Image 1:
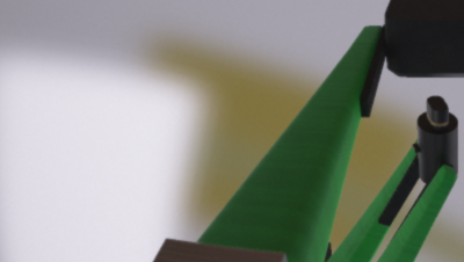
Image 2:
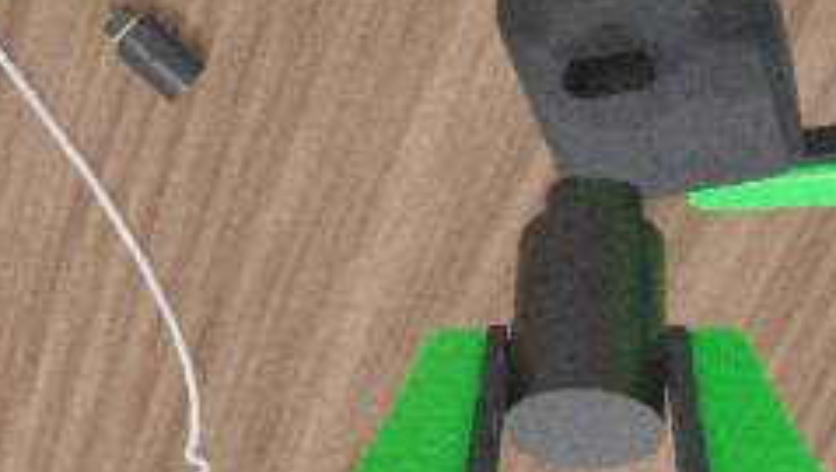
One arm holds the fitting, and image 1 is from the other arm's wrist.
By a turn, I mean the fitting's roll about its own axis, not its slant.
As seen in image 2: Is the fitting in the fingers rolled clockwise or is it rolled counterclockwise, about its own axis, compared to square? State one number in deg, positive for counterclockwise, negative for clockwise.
-4
